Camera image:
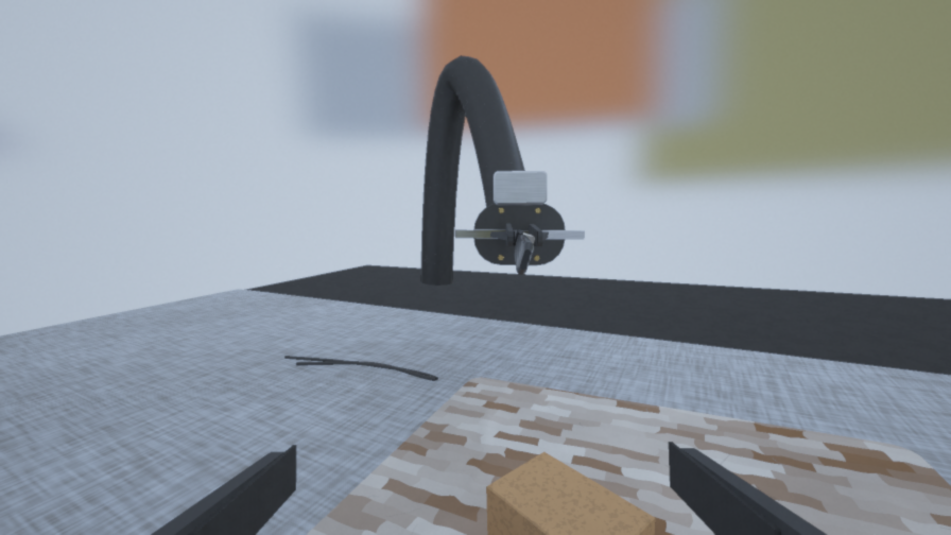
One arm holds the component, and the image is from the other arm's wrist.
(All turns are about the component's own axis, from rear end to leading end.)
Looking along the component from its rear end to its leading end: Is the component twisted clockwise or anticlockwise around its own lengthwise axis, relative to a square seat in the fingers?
Anticlockwise
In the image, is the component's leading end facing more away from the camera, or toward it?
Toward
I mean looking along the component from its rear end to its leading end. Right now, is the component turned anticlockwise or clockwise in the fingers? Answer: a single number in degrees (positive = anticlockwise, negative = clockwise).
16
